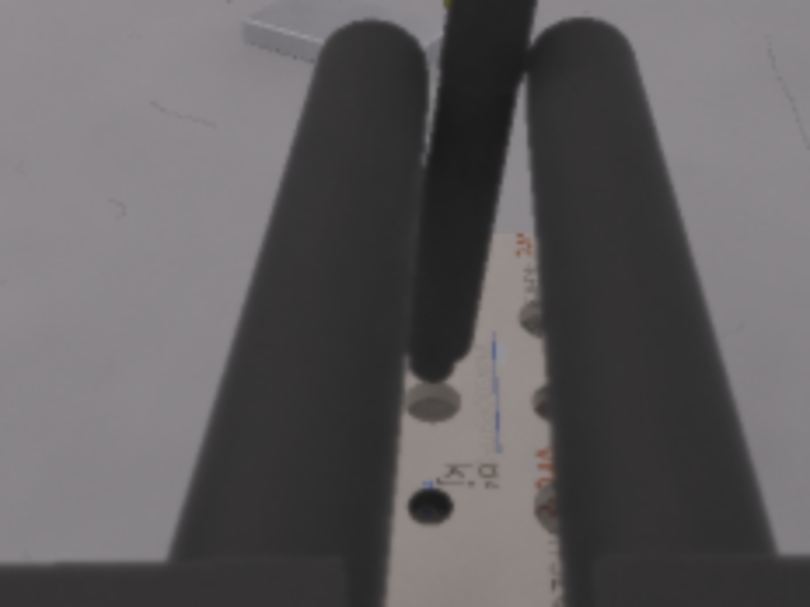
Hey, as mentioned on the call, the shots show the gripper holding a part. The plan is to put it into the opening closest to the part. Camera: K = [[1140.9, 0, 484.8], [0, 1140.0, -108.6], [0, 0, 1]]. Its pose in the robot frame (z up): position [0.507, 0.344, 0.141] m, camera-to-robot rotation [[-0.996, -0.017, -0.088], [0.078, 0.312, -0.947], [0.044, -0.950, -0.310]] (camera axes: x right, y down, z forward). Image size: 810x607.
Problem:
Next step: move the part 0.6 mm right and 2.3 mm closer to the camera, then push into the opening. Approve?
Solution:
Not yet. That move goes the wrong way. Tilt the part's rear end 6° left, pivoting on its bottom. Shift the part 0.6 mm right and 2.3 mm farther from the camera. Then push it straight in.
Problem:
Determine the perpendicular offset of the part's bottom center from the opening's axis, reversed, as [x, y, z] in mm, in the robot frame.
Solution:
[-0.7, -2.3, 0.0]
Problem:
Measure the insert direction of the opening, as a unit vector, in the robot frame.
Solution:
[0.00, 0.00, -1.00]
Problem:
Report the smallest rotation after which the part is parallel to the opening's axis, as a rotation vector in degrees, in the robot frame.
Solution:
[0, 6, 0]
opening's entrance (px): (430, 506)
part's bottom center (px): (431, 366)
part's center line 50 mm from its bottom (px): (489, 22)
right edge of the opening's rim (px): (453, 506)
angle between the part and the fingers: 90°
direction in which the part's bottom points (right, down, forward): [-0.15, 0.94, 0.30]
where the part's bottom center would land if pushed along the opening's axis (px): (425, 520)
